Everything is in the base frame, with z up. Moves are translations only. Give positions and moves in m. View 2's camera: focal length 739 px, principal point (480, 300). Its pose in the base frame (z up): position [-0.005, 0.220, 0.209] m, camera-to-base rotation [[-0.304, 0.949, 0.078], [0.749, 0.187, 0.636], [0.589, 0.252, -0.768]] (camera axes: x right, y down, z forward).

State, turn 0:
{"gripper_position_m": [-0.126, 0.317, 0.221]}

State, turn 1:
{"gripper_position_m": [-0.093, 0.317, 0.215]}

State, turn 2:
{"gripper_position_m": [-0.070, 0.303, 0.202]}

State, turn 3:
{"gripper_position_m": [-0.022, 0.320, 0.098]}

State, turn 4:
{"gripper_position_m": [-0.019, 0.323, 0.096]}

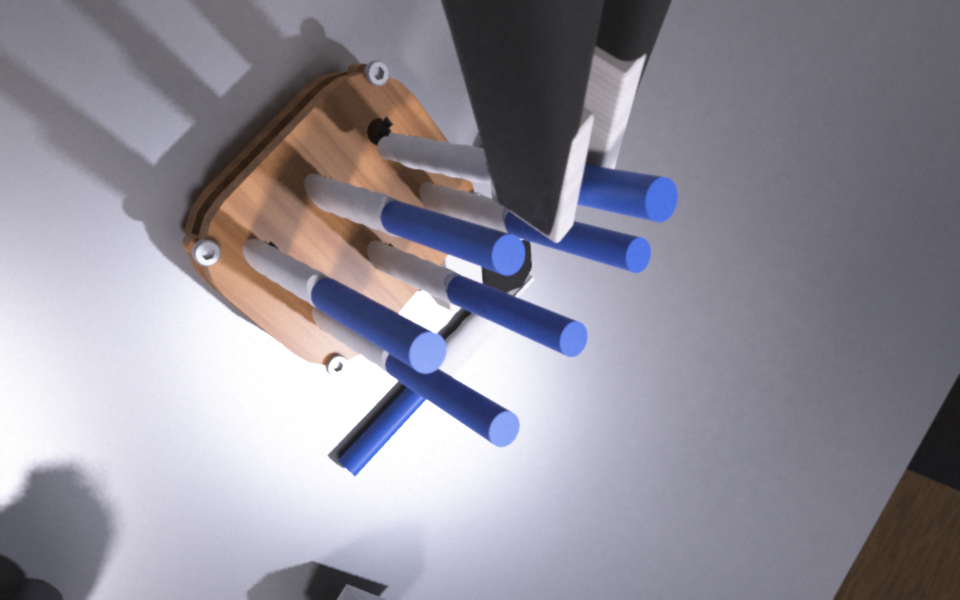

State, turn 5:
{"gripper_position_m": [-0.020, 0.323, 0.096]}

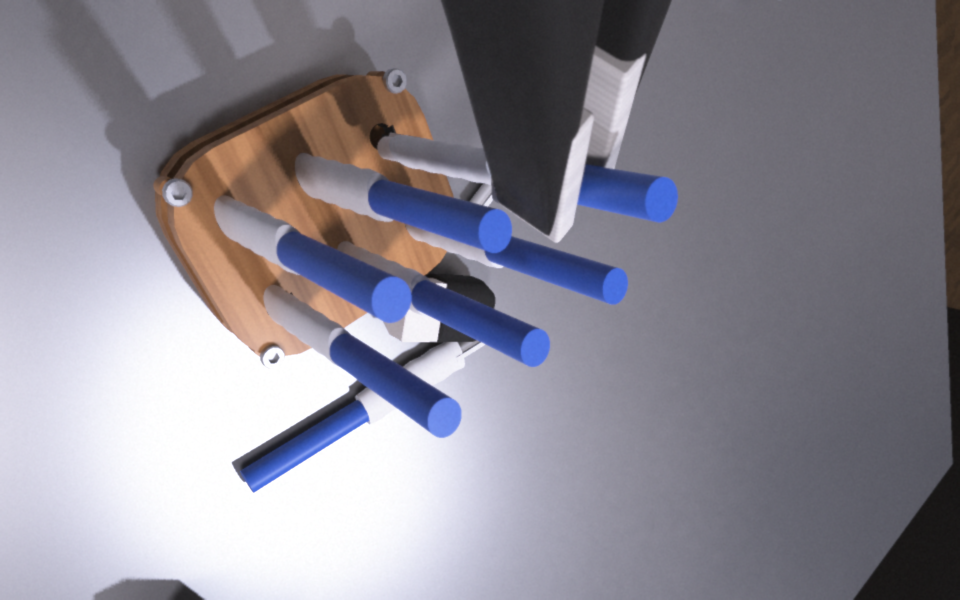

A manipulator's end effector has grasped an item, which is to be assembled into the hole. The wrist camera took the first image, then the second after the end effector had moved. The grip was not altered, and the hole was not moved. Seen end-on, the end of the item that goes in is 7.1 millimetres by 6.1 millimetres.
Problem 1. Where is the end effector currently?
[-0.020, 0.323, 0.096]
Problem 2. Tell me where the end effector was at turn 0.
[-0.126, 0.317, 0.221]
